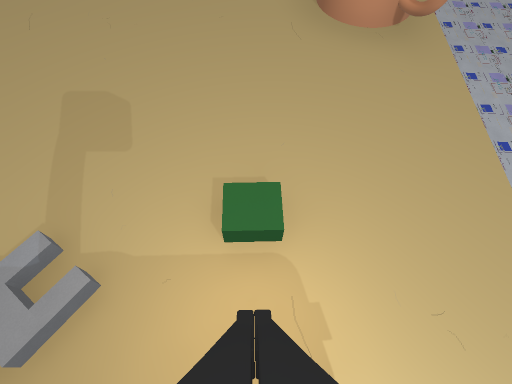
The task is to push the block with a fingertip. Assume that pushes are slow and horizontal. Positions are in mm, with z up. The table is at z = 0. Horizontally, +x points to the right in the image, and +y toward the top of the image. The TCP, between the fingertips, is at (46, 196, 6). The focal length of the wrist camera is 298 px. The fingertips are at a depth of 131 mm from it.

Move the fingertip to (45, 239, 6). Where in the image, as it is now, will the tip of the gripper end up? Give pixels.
(252, 231)

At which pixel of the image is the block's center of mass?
(252, 211)

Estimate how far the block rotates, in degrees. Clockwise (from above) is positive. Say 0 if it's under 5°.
0
